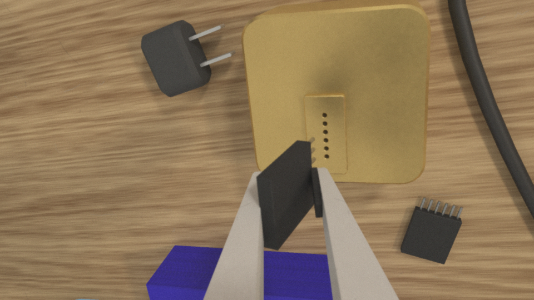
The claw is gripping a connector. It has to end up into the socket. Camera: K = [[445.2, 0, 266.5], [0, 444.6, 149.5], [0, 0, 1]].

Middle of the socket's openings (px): (325, 136)

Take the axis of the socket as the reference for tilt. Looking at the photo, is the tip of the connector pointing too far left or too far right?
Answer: It's pointing too far right.

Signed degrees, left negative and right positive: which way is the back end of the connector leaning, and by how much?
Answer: -12°
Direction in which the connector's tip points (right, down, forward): [0.47, -0.39, 0.80]
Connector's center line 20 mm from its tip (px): (288, 192)
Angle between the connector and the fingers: 28 degrees

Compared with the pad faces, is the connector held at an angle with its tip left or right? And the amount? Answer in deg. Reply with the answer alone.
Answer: 27 degrees right

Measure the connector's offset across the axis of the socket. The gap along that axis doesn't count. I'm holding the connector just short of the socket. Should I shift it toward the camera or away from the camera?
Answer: I should shift it away from the camera.
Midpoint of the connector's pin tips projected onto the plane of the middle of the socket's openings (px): (327, 128)
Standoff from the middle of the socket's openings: 0.0331 m
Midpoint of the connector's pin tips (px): (314, 163)

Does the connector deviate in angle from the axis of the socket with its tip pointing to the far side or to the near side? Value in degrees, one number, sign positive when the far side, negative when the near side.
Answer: -5

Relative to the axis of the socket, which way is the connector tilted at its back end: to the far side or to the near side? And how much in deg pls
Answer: 5 degrees to the far side

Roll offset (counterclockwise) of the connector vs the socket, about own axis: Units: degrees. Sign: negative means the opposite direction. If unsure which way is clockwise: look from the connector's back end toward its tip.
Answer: -1
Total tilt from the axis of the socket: 14 degrees
